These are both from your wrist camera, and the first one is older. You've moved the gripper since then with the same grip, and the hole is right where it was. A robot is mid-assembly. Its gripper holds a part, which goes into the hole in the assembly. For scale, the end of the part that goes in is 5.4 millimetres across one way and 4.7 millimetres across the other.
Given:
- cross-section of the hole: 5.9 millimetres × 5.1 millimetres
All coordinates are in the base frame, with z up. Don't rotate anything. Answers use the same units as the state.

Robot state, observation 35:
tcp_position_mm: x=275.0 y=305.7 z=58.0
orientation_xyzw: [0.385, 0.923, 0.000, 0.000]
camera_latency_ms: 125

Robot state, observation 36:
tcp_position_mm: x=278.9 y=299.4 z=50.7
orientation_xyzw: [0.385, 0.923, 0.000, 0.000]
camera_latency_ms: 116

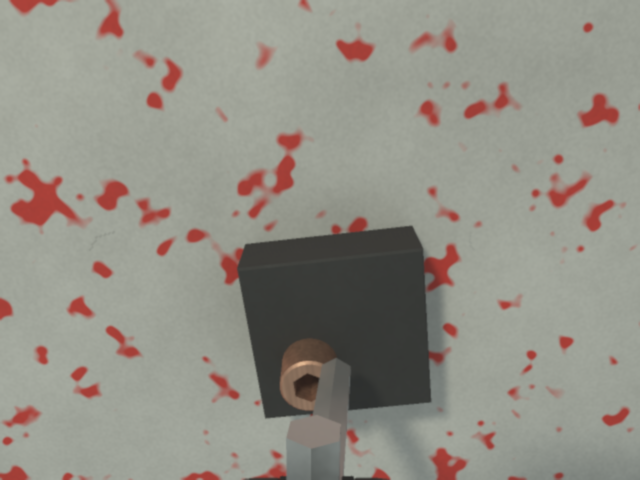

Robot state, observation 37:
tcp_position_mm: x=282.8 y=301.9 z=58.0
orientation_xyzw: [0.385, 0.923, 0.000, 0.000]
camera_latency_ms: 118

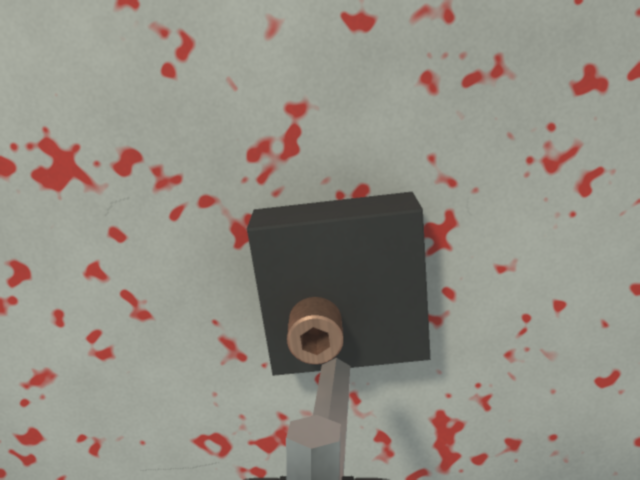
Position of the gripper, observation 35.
x=275.0 y=305.7 z=58.0
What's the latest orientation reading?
[0.385, 0.923, 0.000, 0.000]
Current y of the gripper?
301.9
